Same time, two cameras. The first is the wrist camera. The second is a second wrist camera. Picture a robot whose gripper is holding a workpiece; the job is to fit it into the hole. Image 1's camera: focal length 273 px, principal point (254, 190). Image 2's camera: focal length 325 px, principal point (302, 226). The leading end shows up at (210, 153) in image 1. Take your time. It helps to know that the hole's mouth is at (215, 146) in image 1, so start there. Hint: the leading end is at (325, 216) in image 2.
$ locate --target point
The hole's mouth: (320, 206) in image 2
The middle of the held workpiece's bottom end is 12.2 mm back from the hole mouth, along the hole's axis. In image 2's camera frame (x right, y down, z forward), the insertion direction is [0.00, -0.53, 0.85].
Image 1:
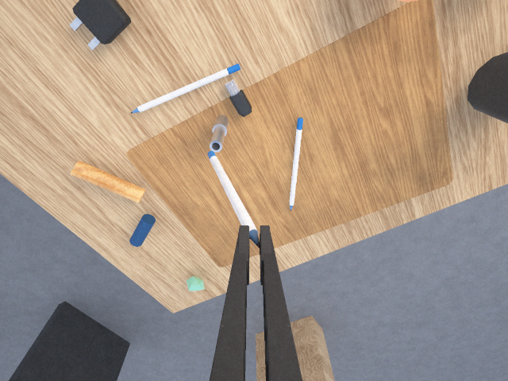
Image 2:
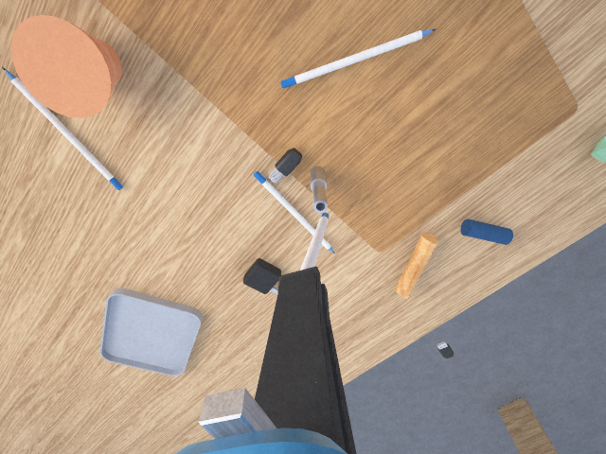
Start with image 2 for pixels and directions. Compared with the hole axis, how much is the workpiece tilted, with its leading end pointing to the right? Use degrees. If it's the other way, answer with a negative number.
7

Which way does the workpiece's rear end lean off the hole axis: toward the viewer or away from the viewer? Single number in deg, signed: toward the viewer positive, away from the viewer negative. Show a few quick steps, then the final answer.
Leading end at (325, 216)
50 mm back along its center line: (319, 232)
If it were straight, that would be at (329, 248)
The difference has a component of 15.4 px toward the viewer
At about 1.08 px/mm, that's 15.4 / 1.08 = 14.3 mm
Its rear end leans asin(14.3 / 50) = 17° that way, so its leading end points away from the viewer
=> 17

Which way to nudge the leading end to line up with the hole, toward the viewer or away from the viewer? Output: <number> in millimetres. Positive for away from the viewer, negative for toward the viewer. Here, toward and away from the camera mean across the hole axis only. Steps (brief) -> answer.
Image 2: leading end at (325, 216), hole at (320, 206)
Image 1: leading end at (210, 153), hole at (215, 146)
Let g be the gap along the axis, d the offset away from image 2's camera, and s the offset to the right in image 2
s ≈ 3.4 mm
In image 2 it looks 8.7 mm out along the axis: 0.48 g + 0.88 d - 0.01 s = 8.7
In image 1 it looks -3.0 mm across the axis (right is positive): -1.0 d + 0.09 s = -3.0
Solving: g = 12.1 mm, d = 3.3 mm
=> -3.3

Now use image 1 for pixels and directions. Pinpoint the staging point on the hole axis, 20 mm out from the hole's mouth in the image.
(213, 154)

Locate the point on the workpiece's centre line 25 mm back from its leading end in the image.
(215, 163)

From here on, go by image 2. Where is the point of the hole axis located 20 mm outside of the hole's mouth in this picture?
(321, 217)

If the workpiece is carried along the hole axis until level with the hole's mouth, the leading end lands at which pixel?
(324, 209)

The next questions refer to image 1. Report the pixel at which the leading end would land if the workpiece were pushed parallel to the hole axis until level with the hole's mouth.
(212, 148)

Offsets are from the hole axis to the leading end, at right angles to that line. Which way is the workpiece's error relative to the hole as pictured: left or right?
Left
